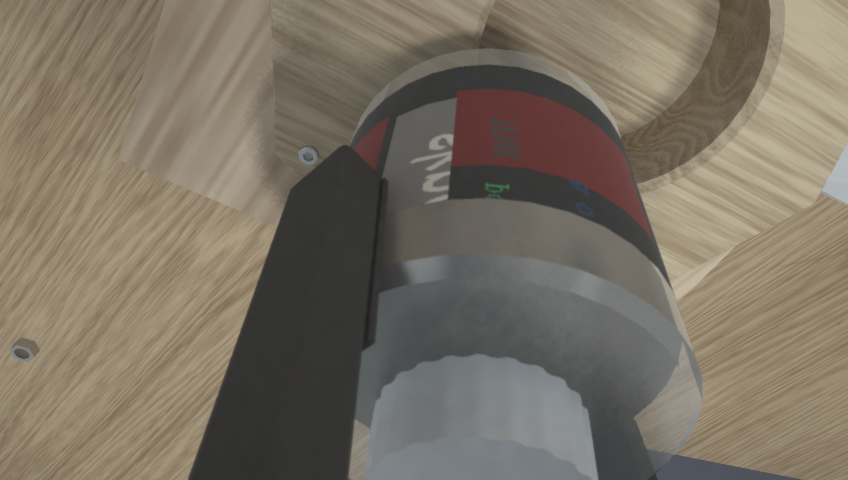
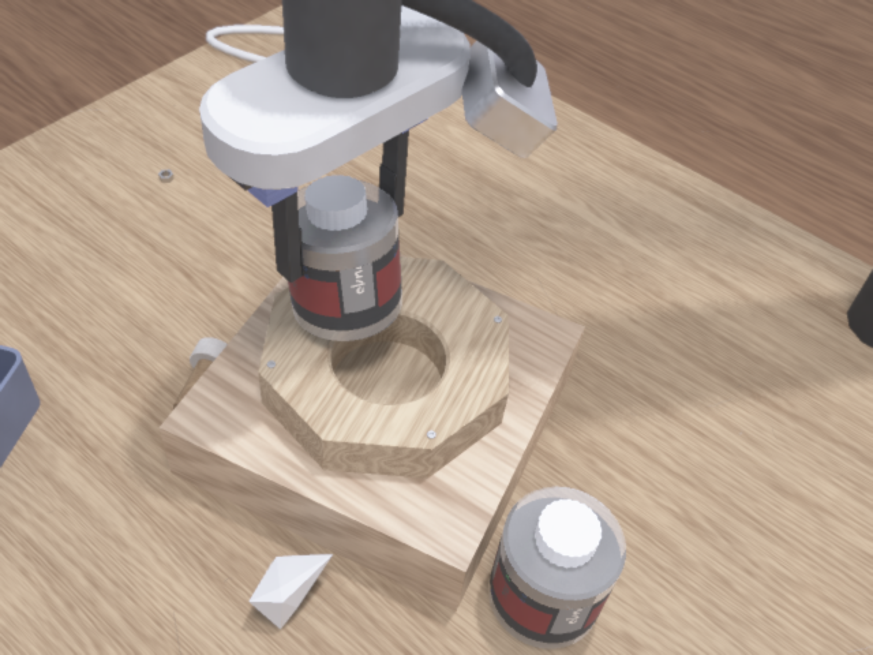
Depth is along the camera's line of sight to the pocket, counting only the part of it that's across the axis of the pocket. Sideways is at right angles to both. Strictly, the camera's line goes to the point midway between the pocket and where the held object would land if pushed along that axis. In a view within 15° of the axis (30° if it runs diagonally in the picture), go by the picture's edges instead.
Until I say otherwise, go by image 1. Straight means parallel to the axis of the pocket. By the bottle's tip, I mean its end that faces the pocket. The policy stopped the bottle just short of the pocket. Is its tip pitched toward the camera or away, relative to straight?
Its tip is pitched toward the camera.

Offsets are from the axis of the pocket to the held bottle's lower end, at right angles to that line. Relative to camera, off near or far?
Far

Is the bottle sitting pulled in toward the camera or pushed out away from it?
Pushed out away from the camera, 5 mm.

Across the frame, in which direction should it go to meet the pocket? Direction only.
right

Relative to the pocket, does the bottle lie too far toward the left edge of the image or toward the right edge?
It lies too far toward the left edge.

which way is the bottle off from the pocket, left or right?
left

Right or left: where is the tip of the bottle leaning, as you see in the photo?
right

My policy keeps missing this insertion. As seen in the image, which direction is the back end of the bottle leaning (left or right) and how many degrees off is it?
Left, 7 degrees
